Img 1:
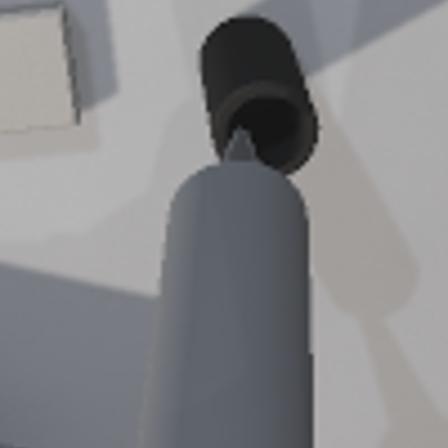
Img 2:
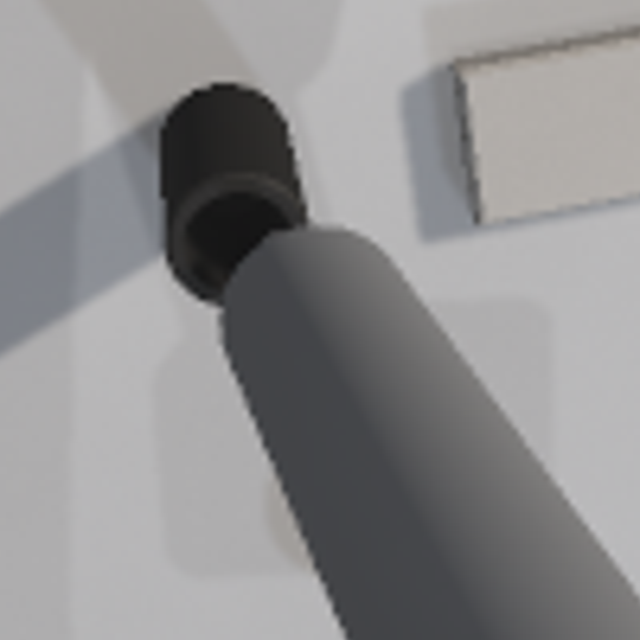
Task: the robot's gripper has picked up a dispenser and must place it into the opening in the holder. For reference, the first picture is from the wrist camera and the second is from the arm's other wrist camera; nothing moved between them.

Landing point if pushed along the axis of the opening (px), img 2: [272, 241]
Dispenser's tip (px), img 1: [241, 134]
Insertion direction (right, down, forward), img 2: [-0.06, -0.22, 0.97]
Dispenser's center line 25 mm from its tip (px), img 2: [333, 350]
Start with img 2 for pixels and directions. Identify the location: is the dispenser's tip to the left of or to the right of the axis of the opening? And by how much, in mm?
2.7 mm right
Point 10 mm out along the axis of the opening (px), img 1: [275, 171]
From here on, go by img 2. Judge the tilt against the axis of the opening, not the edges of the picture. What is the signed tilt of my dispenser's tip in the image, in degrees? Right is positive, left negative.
-6°
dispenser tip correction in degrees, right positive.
6
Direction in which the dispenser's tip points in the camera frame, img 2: [-0.16, -0.12, 0.98]
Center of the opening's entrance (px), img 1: [265, 133]
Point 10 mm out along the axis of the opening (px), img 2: [245, 295]
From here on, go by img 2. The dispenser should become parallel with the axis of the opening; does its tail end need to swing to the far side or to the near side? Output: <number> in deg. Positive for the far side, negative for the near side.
5
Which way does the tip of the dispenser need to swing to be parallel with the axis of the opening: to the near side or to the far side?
Near side
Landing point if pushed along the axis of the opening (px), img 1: [241, 133]
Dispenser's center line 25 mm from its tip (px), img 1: [236, 261]
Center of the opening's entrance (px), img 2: [238, 243]
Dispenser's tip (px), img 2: [272, 242]
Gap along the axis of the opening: 0.3 mm
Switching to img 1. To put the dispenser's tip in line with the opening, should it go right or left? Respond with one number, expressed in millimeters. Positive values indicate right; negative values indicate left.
2.7
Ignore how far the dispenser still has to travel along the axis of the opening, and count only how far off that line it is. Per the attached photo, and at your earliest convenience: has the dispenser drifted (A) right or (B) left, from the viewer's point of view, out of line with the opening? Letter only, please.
B
